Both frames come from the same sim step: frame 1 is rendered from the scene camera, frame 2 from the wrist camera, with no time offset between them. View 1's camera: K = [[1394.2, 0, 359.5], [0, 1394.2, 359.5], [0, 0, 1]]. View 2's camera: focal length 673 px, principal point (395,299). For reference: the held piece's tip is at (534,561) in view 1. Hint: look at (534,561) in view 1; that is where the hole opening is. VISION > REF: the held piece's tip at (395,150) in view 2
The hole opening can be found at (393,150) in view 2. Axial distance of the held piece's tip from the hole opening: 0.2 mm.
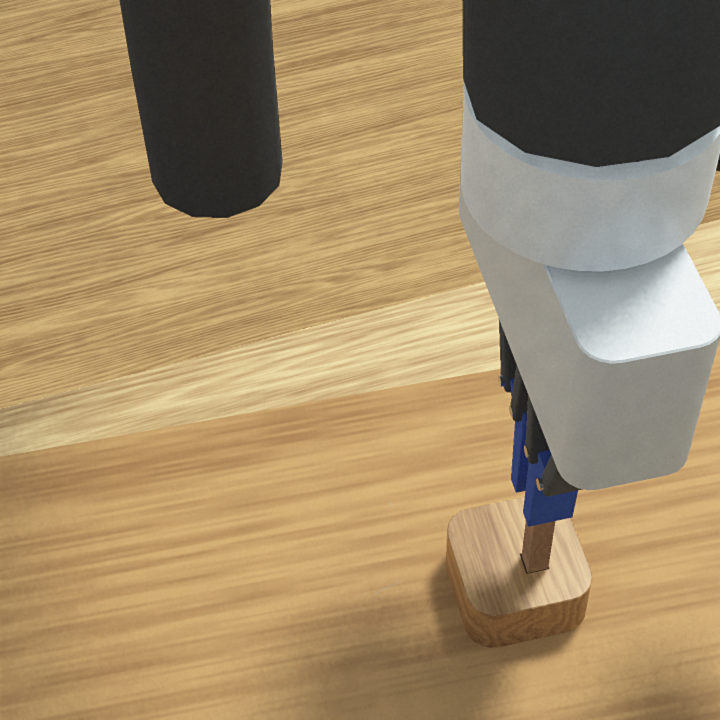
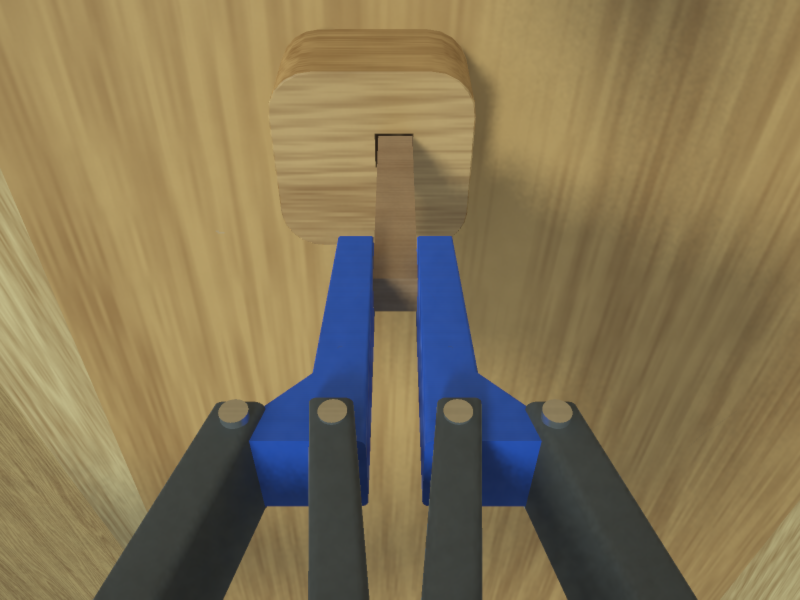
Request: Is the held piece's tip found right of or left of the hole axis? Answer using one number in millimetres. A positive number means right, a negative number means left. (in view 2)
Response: 0

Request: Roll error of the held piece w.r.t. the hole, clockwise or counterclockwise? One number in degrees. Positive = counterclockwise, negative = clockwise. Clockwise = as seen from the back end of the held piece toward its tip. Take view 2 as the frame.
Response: 0
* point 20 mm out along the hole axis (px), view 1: (537,536)
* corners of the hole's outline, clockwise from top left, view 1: (519,553), (542,548), (549,569), (526,574)
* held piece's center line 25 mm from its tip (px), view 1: (539,530)
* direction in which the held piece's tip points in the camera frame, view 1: [0.03, 0.64, 0.77]
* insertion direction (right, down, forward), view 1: [0.03, 0.63, 0.77]
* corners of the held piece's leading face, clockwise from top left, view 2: (378,135), (412,135), (411,165), (378,165)
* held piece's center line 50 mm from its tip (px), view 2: (395,268)
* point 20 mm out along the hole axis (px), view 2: (394,191)
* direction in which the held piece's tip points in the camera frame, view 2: [0.00, -0.67, 0.74]
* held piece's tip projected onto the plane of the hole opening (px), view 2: (395,150)
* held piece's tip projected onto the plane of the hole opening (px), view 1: (534,562)

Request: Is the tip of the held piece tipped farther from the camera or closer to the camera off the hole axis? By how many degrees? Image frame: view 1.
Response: 0 deg
